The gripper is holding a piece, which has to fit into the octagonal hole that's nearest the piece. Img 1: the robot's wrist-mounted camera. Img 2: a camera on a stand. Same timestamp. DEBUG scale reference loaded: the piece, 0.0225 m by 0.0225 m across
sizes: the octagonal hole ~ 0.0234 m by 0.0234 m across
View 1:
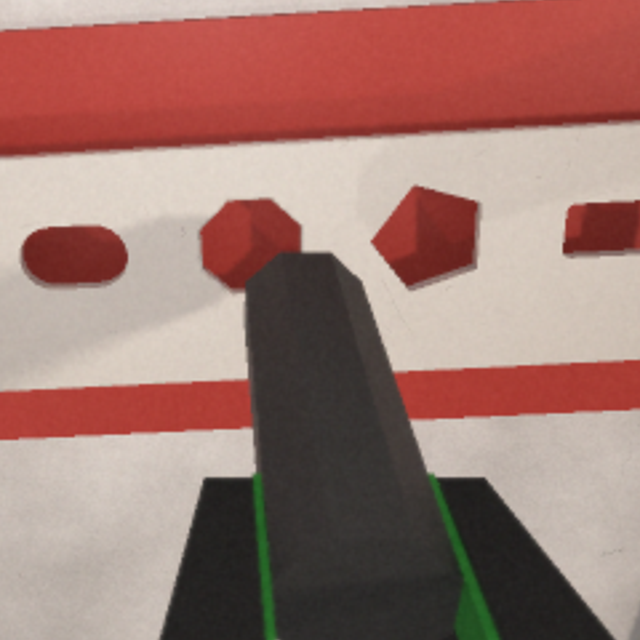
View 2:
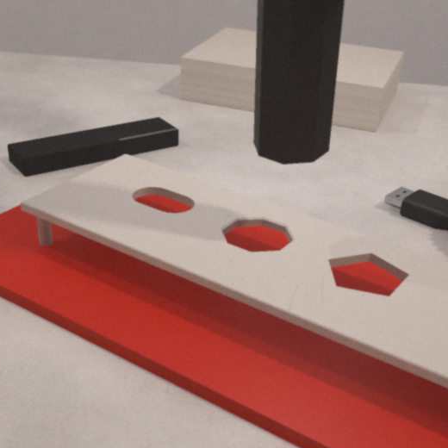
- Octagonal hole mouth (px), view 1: (251, 248)
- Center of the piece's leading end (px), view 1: (302, 302)
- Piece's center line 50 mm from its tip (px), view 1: (338, 480)
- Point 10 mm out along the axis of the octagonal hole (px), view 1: (253, 264)
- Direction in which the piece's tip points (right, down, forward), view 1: [-0.01, -0.48, 0.88]
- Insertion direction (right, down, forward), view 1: [0.00, -0.39, 0.92]
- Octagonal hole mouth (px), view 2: (257, 233)
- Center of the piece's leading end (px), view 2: (290, 146)
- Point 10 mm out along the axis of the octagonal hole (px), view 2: (259, 208)
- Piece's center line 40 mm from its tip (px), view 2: (299, 17)
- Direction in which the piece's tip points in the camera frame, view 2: [0.02, 0.77, 0.64]
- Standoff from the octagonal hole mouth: 34 mm
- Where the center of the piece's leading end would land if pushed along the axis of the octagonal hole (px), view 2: (280, 240)
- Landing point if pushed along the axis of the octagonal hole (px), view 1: (287, 242)
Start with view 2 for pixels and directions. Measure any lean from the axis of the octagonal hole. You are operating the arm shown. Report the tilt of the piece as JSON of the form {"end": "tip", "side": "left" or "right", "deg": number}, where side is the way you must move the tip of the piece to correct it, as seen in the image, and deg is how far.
{"end": "tip", "side": "left", "deg": 3}
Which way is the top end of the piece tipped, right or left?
It's tipped left.
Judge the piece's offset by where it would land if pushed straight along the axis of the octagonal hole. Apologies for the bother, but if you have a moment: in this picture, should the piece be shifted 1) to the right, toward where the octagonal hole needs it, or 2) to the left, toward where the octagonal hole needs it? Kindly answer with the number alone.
2
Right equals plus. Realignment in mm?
-8 mm
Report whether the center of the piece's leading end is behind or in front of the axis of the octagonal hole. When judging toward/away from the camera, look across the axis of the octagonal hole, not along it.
In front
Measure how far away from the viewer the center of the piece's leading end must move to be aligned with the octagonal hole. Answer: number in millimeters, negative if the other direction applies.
3
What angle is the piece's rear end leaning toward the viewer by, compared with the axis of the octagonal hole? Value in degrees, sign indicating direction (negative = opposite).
5
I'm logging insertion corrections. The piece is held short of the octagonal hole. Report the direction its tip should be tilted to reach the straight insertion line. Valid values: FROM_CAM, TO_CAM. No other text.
TO_CAM
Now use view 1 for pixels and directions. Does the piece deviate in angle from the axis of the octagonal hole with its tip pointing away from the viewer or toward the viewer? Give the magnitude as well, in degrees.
Toward, 6 degrees
